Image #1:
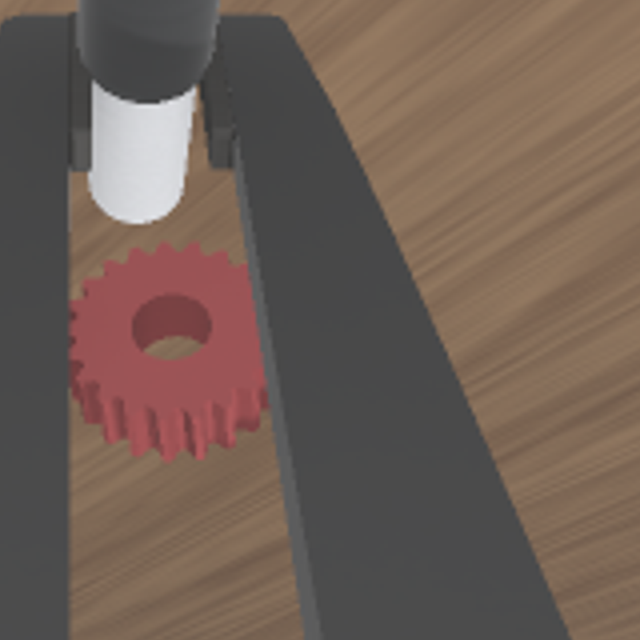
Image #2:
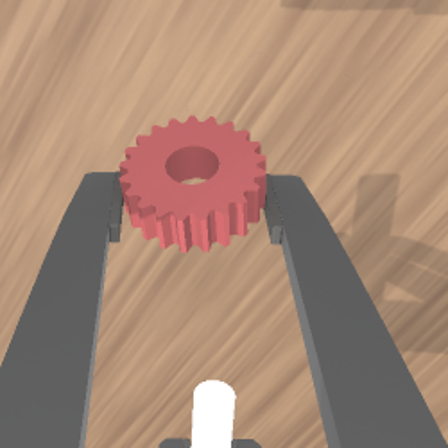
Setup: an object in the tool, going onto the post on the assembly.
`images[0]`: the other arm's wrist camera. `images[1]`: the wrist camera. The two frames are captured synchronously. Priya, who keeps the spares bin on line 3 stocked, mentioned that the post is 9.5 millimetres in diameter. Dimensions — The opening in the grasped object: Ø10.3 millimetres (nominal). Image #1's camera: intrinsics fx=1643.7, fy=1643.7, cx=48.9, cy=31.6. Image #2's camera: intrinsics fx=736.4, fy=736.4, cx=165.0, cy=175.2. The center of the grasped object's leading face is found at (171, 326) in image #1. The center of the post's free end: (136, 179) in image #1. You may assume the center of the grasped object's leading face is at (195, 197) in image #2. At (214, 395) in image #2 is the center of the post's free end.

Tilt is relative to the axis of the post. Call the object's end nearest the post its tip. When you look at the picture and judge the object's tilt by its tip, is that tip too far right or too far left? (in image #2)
The tip is too far right.

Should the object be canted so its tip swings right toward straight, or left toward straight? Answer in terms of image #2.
Left

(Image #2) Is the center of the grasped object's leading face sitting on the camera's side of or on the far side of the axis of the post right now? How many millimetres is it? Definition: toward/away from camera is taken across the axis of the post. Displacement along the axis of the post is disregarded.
Far side, 3.1 mm
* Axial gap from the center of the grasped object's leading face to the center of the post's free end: 50.4 mm
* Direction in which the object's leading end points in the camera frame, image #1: [-0.12, -0.73, -0.67]
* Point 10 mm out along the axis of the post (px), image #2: (216, 362)
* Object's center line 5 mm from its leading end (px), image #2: (193, 179)
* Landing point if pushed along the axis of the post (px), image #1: (196, 147)
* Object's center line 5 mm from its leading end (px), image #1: (174, 350)

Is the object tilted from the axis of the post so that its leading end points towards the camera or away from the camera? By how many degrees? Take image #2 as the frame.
Away, 17 degrees

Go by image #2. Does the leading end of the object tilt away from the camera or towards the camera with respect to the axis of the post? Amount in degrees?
Away, 17 degrees
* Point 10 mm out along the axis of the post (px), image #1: (133, 221)
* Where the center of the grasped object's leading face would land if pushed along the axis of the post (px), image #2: (187, 383)

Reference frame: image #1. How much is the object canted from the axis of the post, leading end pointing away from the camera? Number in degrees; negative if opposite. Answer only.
16

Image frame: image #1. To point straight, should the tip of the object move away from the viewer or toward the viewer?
toward
